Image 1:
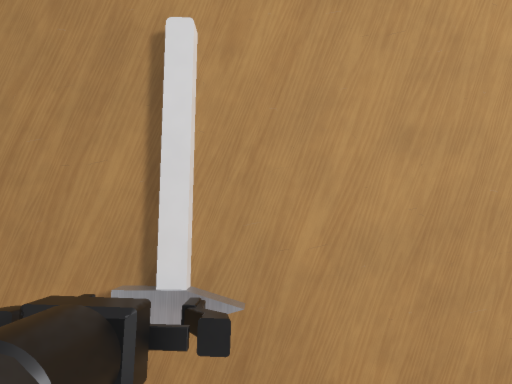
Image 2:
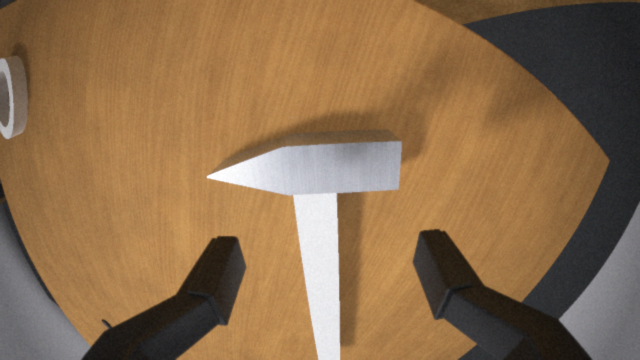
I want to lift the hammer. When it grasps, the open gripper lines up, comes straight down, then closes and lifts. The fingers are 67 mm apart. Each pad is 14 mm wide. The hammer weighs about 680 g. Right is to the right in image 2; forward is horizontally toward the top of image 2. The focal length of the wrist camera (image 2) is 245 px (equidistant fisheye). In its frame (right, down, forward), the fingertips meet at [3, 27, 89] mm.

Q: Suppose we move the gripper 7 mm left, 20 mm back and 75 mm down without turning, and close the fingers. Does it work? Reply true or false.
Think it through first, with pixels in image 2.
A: Open fingertips: [267, 201] and [365, 198]
Their height above the table: 9 mm
Way in: clear.
The fingers overlap it by 12 mm from their tips.
Width at the pads: 26 mm
Once gripped, the pads press on it head-on.
Weight: about 680 g
Center of mass: [320, 186], 13 mm horizontally from the middle of where it's gripped
The pads can hold that.
Answer: true

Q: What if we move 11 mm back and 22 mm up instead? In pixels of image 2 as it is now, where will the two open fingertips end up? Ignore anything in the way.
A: [234, 315] and [424, 310]

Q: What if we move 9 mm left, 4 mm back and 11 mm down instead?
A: [231, 242] and [384, 239]

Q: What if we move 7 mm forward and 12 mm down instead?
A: [247, 222] and [410, 217]

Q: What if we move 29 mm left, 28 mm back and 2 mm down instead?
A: [200, 286] and [338, 293]

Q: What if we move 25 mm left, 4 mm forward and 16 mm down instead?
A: [201, 218] and [350, 217]

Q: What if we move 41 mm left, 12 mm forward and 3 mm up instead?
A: [147, 224] and [308, 228]

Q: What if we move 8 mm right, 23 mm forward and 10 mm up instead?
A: [245, 219] and [458, 210]

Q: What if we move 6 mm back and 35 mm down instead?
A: [262, 217] and [392, 213]
